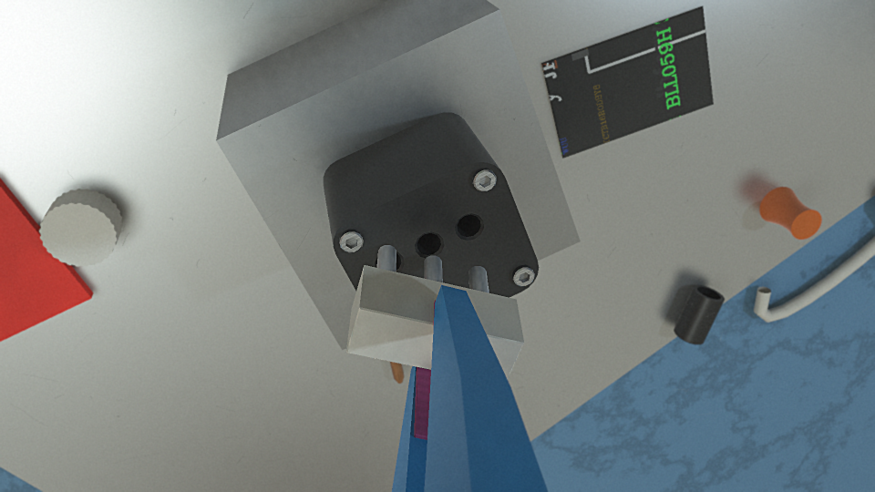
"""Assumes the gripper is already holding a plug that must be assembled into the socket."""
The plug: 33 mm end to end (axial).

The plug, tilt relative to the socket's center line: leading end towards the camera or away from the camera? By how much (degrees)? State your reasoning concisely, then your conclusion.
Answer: Leading end at (432, 263)
10 mm back along its center line: (433, 285)
If it were straight, that would be at (440, 282)
The difference has a component of 0.8 px away from the camera
At about 3.44 px/mm, that's 0.8 / 3.44 = 0.2 mm
Its rear end leans asin(0.2 / 10) = 1° that way, so its leading end points towards the camera
Answer: Towards, 1°
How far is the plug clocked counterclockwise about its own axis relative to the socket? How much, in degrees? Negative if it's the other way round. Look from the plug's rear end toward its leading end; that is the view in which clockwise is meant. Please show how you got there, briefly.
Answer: Across its leading end, its midline runs from (379, 250) to (485, 275)
Matched to the socket, that would run from (382, 280) to (484, 245)
So it's rolled about 38° clockwise
Answer: -38
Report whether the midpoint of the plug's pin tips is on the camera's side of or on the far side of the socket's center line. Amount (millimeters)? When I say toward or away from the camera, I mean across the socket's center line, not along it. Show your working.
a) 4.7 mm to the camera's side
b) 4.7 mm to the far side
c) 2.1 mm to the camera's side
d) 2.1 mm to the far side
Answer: Leading end at (432, 263), socket at (429, 245)
Gap along the axis ≈ 12.8 mm
Pushed straight in, it lands at (423, 240)
Its miss has a component of 6.6 px towards the camera
Scale that way ≈ 3.2 px/mm
Offset = 6.6 / 3.2 = 2.1 mm
Answer: c
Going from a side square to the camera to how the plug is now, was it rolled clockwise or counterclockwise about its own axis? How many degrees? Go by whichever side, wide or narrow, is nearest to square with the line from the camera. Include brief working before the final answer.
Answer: Across its leading end, its midline runs from (379, 250) to (485, 275)
Square to the camera, that would run from (377, 264) to (487, 261)
So it's rolled about 17° clockwise
Answer: Clockwise, 17°
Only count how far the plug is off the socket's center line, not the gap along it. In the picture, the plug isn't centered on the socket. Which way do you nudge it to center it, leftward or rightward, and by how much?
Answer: Rightward, 0.9 mm
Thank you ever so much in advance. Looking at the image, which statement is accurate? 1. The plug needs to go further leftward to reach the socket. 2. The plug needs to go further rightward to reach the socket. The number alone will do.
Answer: 2
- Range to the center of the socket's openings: 20.6 cm
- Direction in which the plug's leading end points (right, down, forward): [-0.02, -0.54, 0.84]
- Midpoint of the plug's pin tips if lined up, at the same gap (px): (438, 268)
